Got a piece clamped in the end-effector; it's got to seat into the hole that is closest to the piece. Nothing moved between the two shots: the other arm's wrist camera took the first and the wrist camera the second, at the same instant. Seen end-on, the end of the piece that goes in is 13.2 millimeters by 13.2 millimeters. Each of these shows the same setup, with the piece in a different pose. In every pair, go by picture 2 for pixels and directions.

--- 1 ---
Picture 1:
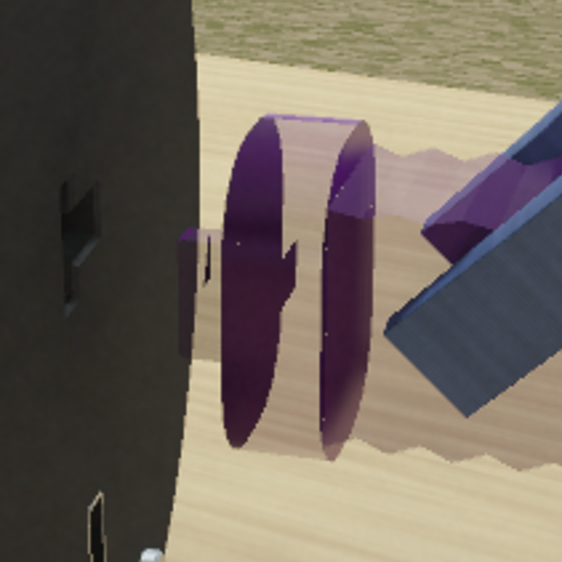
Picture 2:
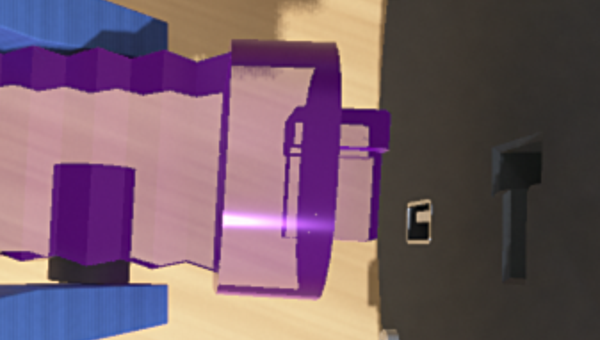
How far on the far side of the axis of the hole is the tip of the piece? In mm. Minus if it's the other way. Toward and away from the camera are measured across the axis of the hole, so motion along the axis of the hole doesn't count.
3

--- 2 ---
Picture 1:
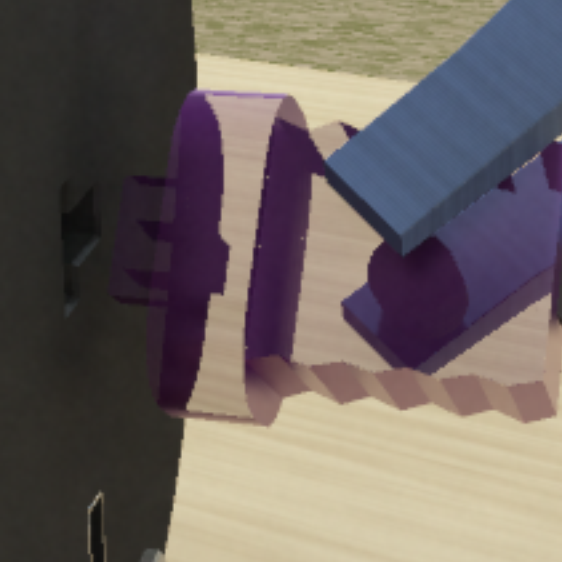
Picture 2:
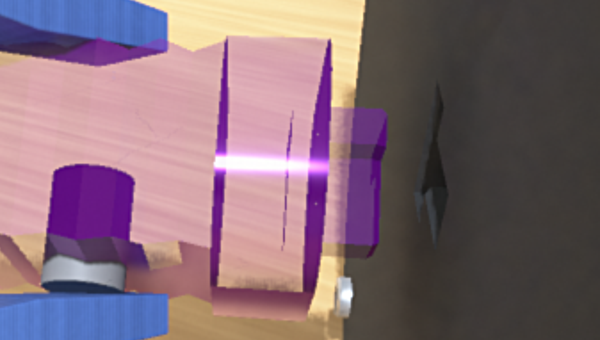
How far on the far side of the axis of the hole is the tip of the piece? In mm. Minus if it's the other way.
1

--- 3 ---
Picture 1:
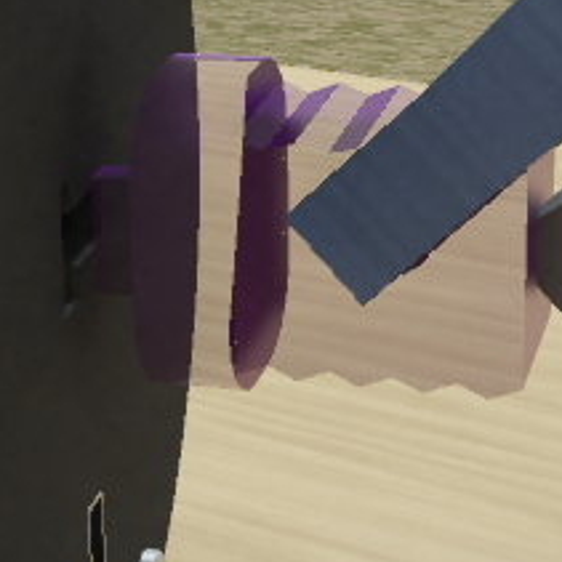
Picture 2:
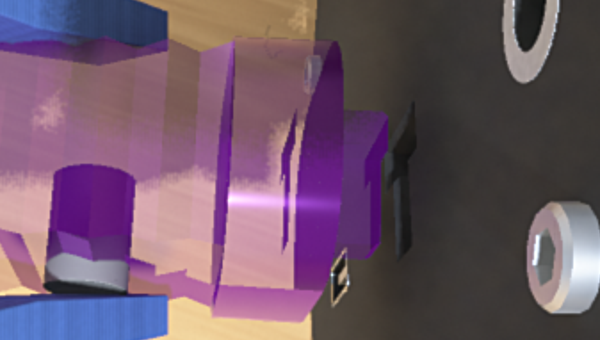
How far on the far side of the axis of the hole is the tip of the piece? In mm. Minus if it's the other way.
-2

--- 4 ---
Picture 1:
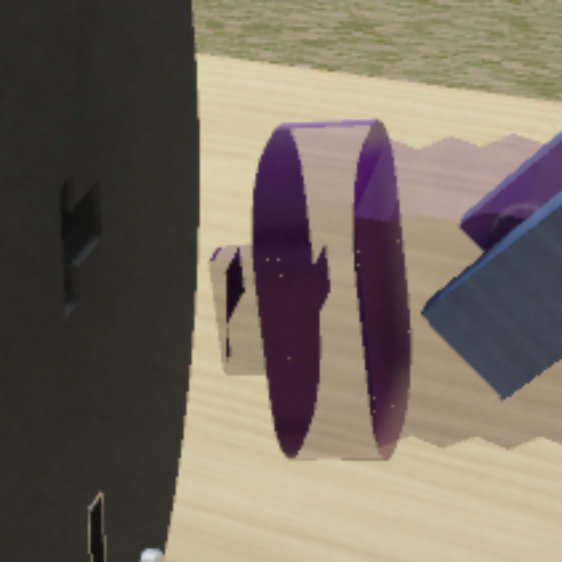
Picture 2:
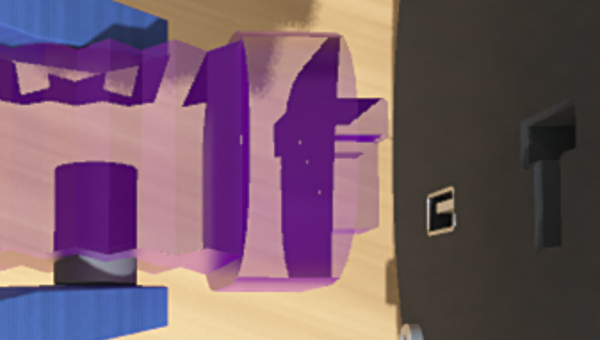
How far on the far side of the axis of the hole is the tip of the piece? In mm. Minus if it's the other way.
6
